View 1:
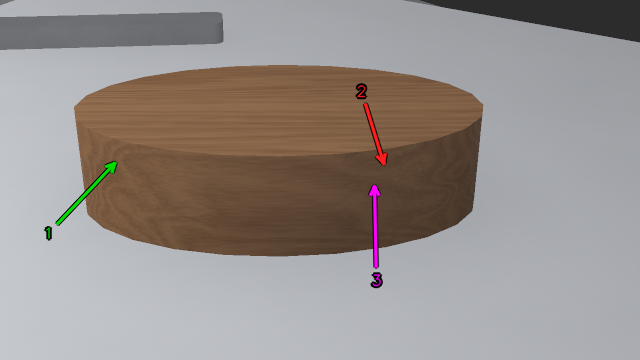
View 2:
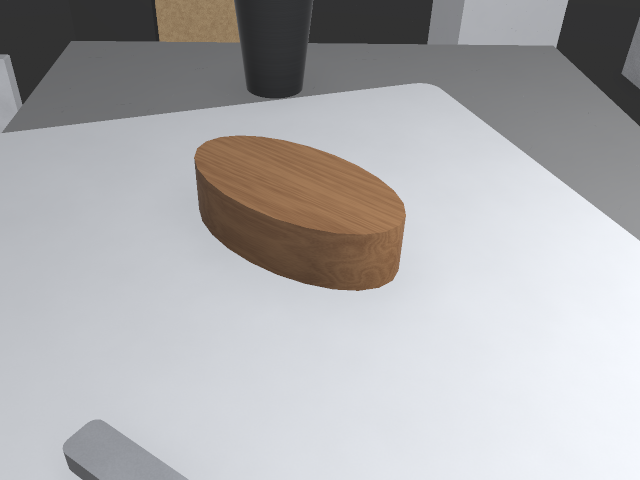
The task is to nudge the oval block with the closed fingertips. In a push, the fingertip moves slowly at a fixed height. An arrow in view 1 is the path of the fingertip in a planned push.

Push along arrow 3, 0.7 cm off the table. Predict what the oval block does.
It slides, and turns counterclockwise by about 25° (seen from above).
